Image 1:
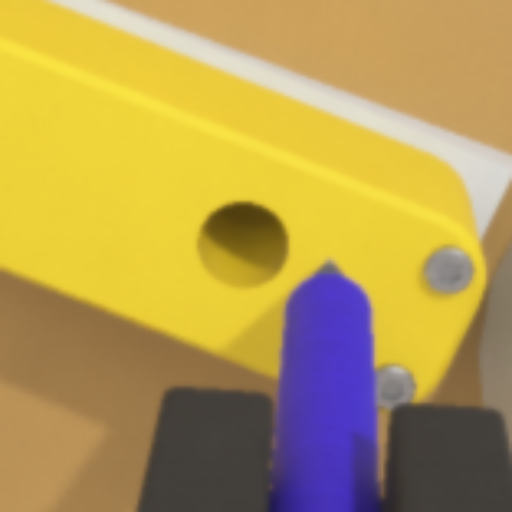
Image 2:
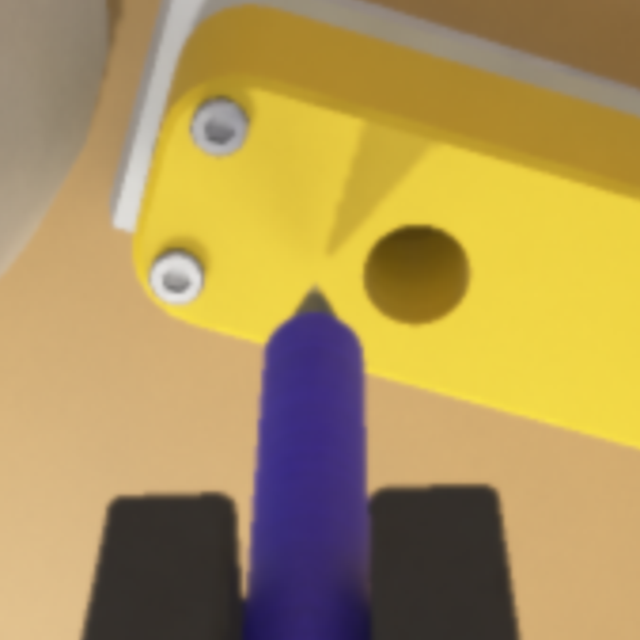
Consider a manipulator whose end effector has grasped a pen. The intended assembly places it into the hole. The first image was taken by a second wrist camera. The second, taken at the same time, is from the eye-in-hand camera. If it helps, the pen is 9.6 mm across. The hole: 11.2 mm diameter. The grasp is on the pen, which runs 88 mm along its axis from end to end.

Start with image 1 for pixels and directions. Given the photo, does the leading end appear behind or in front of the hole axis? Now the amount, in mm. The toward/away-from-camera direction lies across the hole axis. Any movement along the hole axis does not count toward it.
0.0 mm

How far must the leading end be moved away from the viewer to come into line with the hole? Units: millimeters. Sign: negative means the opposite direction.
0.0
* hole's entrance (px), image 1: (243, 245)
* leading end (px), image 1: (329, 261)
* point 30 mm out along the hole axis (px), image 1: (227, 342)
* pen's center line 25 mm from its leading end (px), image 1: (327, 344)
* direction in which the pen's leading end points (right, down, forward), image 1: [0.12, -0.37, 0.92]
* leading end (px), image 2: (315, 288)
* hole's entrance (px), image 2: (416, 275)
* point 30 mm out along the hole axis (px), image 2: (428, 407)
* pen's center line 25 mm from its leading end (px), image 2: (312, 398)
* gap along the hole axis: 3.1 mm
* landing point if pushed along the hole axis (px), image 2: (315, 276)
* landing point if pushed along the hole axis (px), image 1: (329, 253)
